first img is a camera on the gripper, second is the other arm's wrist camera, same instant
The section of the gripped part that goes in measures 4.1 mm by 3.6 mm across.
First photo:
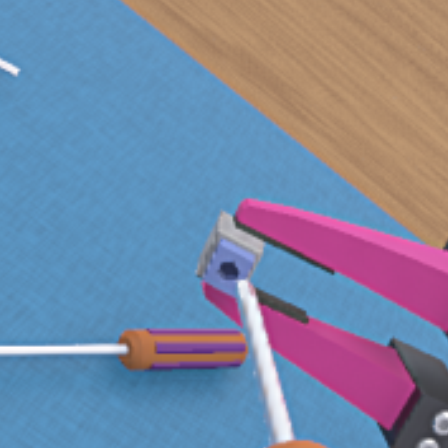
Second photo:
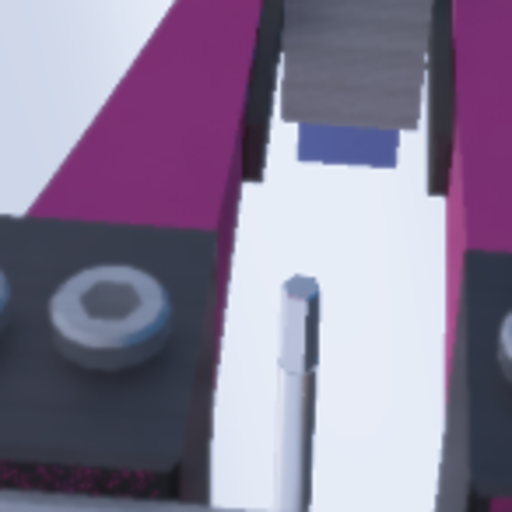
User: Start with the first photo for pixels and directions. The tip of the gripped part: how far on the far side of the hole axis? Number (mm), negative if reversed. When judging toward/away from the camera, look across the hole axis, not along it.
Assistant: -2

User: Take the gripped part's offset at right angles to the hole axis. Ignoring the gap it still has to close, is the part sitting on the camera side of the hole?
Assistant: Yes

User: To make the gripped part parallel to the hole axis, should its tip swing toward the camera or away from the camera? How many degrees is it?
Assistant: Away, 3 degrees

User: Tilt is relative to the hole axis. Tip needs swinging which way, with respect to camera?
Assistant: Away from the camera.

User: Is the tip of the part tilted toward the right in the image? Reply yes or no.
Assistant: no

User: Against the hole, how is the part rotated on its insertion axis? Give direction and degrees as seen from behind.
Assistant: Anticlockwise 11°

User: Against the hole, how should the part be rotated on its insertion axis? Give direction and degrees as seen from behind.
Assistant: Clockwise 11°

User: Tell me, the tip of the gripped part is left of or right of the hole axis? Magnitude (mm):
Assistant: Right, 4 mm
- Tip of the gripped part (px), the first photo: [243, 287]
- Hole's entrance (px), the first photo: [228, 271]
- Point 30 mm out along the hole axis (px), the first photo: [222, 312]
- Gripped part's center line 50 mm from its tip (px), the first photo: [269, 388]
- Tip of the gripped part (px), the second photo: [301, 286]
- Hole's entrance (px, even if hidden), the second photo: [348, 132]
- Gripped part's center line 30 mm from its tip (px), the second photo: [292, 495]
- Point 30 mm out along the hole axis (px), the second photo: [334, 336]
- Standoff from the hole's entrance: 19 mm
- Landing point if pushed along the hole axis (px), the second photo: [307, 150]
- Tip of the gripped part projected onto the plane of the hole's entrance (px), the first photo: [246, 263]
